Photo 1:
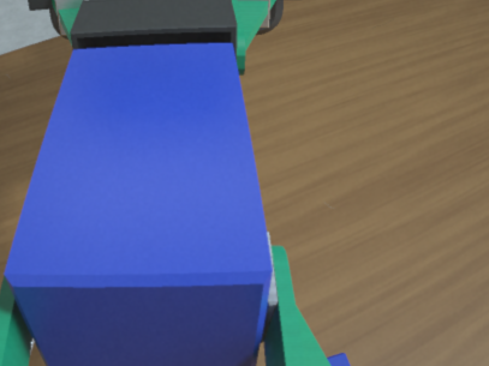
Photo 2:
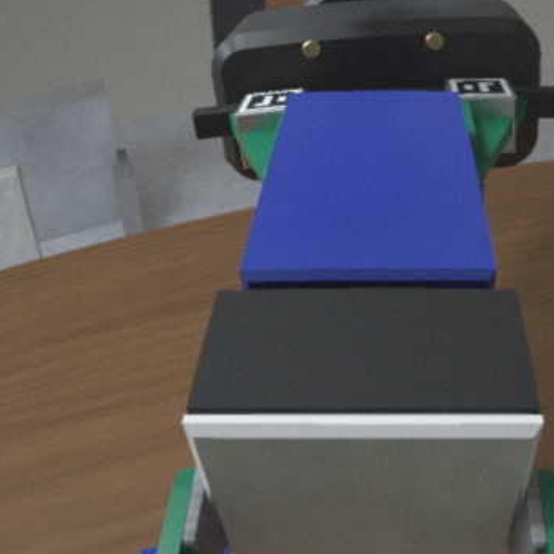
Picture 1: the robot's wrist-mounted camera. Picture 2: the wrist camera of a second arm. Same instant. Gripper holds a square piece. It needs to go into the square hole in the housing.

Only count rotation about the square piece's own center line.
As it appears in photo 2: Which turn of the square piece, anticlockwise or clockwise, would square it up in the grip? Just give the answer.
anticlockwise
